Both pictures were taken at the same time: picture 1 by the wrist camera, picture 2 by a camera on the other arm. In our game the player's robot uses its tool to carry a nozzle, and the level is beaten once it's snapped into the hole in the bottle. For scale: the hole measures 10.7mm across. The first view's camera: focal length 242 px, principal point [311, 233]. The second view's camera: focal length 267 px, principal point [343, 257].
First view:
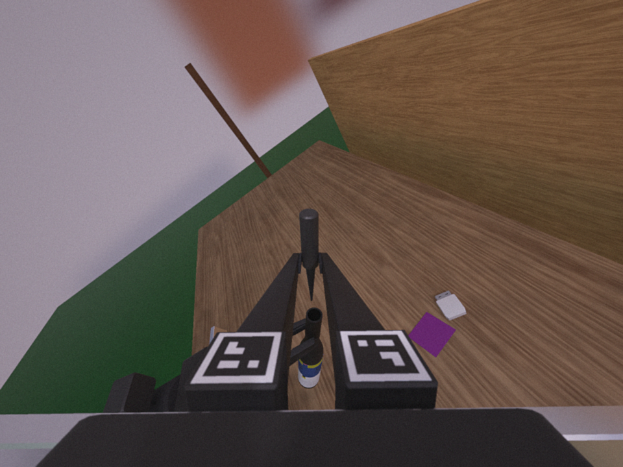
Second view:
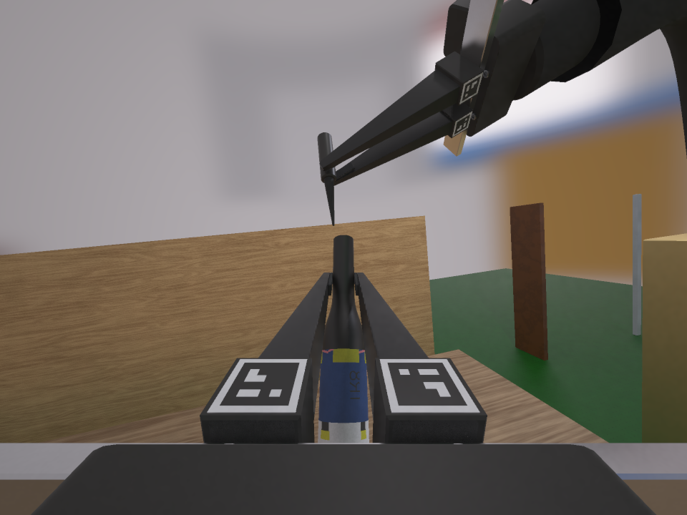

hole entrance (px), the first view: [314, 314]
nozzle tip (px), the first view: [311, 300]
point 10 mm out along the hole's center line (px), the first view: [314, 307]
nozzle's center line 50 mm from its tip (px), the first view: [310, 251]
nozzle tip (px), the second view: [333, 225]
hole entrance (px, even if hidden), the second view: [343, 239]
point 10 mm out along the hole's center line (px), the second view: [343, 226]
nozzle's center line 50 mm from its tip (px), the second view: [327, 167]
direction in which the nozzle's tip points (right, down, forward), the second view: [0.10, 0.92, -0.38]
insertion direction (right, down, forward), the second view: [0.00, 0.91, -0.42]
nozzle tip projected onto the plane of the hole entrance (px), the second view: [333, 239]
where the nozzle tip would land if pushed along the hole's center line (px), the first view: [311, 307]

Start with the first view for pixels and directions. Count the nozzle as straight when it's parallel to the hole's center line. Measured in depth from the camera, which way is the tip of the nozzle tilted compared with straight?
Toward the camera

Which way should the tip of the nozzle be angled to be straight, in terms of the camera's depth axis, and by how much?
Away from the camera, 5°

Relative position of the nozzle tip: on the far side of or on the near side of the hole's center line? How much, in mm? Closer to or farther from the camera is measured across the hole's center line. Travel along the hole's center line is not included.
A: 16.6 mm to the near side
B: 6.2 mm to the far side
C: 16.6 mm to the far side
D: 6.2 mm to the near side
B

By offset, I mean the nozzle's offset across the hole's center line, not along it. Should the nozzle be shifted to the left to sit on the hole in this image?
No

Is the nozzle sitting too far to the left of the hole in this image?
Yes

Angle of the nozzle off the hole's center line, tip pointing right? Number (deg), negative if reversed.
4

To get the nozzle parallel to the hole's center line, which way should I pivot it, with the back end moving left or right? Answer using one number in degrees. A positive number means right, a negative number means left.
4

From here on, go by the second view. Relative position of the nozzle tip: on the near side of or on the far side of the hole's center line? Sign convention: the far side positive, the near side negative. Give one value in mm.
-1.0
